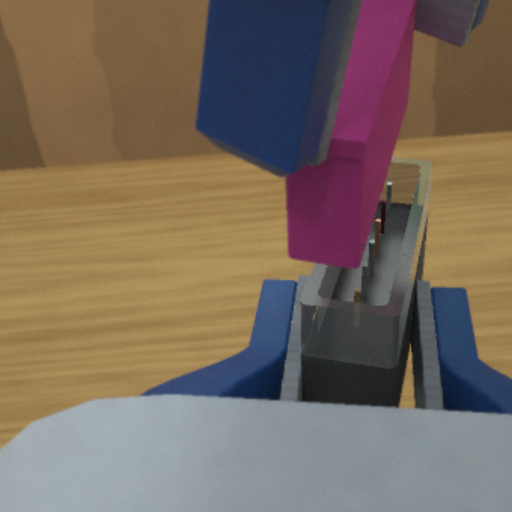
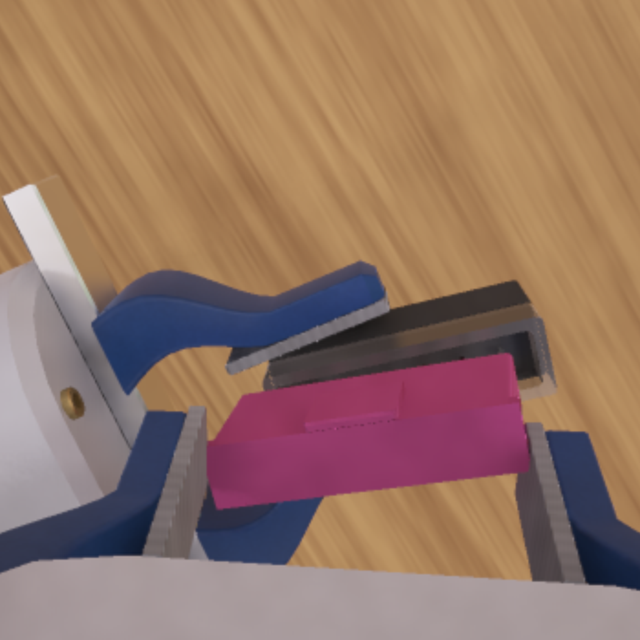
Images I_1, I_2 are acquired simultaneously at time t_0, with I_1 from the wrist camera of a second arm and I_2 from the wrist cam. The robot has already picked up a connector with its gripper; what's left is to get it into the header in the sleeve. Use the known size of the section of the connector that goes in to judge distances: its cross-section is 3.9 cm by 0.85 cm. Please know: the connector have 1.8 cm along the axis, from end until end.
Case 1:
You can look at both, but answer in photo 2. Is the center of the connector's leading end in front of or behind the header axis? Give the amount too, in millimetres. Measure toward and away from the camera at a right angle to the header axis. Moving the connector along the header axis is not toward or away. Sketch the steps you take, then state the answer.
Photo 2: leading end at (376, 401), header at (407, 386)
Photo 1: leading end at (355, 170), header at (375, 221)
Let g be the gap along the axis, d the offset away from photo 2's camera, and s the offset to the right in photo 2
s ≈ -4.6 mm
In photo 2 it looks 1.6 mm out along the axis: 0.34 g + 0.94 d + 0.04 s = 1.6
In photo 1 it looks 6.8 mm out along the axis: 0.86 g - 0.15 d + 0.49 s = 6.8
Solving: g = 10.2 mm, d = -1.8 mm
So: In front, 1.8 mm
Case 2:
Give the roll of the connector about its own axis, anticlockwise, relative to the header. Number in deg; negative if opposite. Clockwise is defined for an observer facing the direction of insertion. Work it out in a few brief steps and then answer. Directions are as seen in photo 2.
Across its leading end, its midline runs from (247, 420) to (517, 380)
Matched to the header, that would run from (248, 422) to (516, 377)
So it's rolled about 1° clockwise
So: -1
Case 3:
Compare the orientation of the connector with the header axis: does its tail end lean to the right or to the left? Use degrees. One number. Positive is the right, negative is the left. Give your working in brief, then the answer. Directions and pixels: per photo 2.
Leading end at (376, 401)
10 mm back along its center line: (367, 431)
If it were straight, that would be at (377, 428)
The difference has a component of 10.3 px to the left
At about 7.65 px/mm, that's 10.3 / 7.65 = 1.3 mm
Its tail end leans asin(1.3 / 10) = 7° that way, so its leading end points to the right
So: -7
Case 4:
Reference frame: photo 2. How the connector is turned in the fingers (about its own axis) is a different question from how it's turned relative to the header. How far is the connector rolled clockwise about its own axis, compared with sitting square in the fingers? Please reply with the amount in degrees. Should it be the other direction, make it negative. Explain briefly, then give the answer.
Across its leading end, its midline runs from (247, 420) to (517, 380)
Square in the fingers, that would run from (242, 387) to (518, 415)
So it's rolled about 15° anticlockwise
So: -15
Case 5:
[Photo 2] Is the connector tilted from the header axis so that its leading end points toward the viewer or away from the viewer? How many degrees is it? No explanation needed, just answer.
Toward, 3°
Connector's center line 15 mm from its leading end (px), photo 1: (359, 68)
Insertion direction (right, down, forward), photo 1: [0.02, 0.86, 0.52]
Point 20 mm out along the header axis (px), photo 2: (413, 437)
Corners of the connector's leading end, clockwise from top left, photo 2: (240, 394), (511, 351), (522, 408), (254, 446)
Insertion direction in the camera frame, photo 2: [0.09, -0.28, 0.96]
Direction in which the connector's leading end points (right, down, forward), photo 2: [0.22, -0.33, 0.92]
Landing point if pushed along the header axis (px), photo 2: (376, 377)
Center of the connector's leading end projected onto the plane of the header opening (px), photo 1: (353, 235)
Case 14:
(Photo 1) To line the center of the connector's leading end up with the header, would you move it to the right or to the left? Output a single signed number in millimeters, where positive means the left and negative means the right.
-3.0
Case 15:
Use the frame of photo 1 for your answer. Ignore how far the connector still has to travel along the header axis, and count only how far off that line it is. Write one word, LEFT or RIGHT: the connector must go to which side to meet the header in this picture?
RIGHT
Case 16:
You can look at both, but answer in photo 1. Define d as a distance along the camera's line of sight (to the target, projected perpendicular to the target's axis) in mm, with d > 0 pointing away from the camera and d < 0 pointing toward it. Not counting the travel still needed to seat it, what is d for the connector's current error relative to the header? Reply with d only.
-3.9
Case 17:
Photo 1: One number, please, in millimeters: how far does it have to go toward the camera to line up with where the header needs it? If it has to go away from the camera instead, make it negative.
-3.9 mm
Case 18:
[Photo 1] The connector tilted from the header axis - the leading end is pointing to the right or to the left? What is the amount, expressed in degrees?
0°
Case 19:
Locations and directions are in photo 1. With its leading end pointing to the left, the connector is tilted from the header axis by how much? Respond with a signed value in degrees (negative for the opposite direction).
0
